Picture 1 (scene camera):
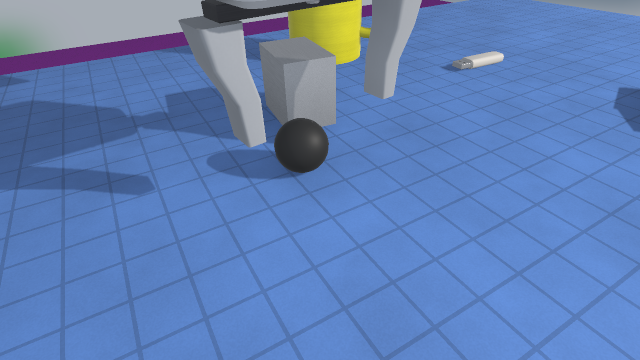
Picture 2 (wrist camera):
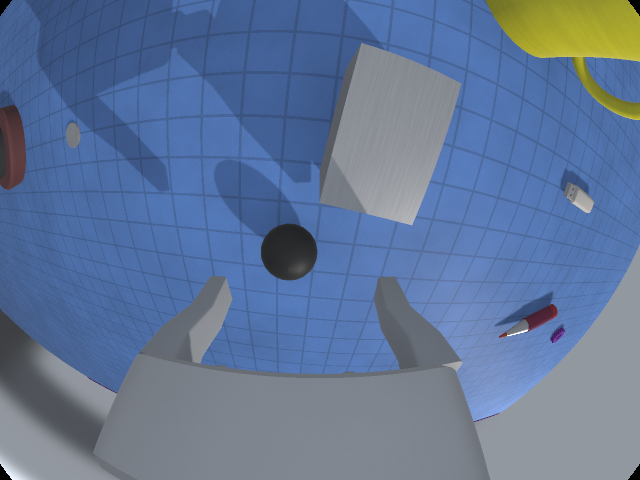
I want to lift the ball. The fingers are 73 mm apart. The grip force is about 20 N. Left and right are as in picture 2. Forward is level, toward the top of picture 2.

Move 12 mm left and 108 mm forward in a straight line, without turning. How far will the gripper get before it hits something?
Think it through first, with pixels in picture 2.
Path of the gripper's tip: [300, 291] to [258, 38]
Height above the table: 36 mm to 36 mm
After 34 mm, a finger hits the steel block at [409, 223].
Answer: About 34 mm
